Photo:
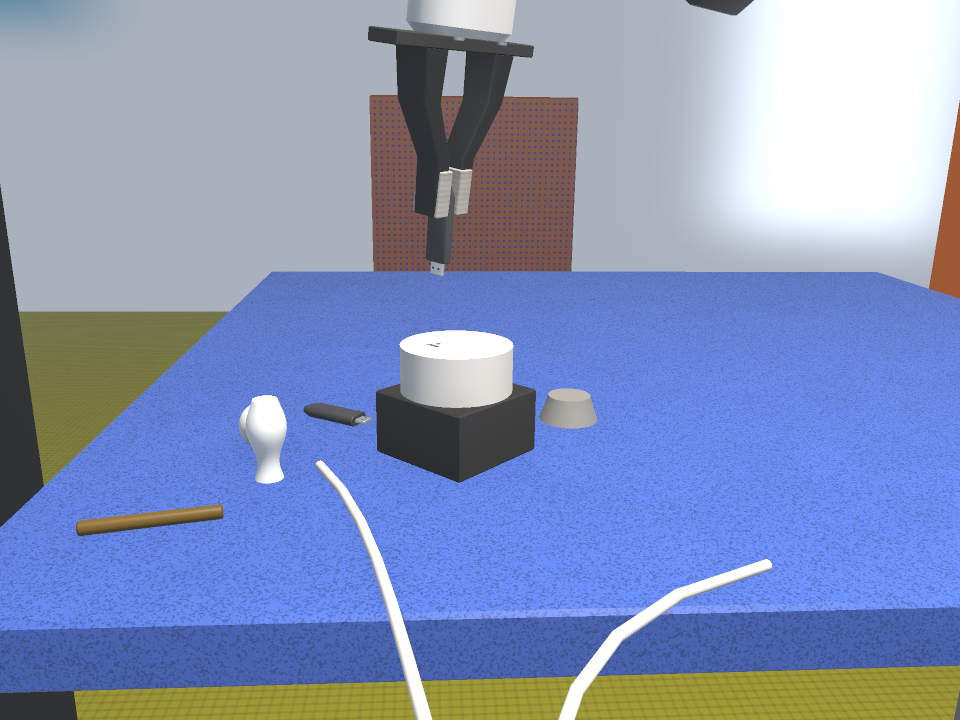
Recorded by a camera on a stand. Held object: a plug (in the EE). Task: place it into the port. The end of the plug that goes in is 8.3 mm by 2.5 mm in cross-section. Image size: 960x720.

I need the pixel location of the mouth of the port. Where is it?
(433, 345)

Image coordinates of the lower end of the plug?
(436, 274)

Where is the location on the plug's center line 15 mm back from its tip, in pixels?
(438, 245)

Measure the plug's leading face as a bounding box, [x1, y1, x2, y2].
[430, 272, 443, 276]

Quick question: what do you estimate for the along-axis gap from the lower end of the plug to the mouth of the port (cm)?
3.89

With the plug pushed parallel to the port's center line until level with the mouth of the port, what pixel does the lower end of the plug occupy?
(437, 346)

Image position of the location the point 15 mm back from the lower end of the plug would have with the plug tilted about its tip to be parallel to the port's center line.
(436, 245)

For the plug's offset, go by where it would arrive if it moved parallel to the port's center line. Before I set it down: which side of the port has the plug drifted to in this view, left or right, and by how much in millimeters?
Right, 2.2 millimeters

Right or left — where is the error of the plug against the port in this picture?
Right

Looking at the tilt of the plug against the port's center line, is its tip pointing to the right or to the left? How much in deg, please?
4° left

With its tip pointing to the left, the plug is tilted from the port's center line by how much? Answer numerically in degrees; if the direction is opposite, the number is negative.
4

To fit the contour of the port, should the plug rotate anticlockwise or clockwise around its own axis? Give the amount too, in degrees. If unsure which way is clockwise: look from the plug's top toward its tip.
Unclear from this view: probably between 23° clockwise and 7° anticlockwise. I'd look again from closer, or from another side.

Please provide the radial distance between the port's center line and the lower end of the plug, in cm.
0.32
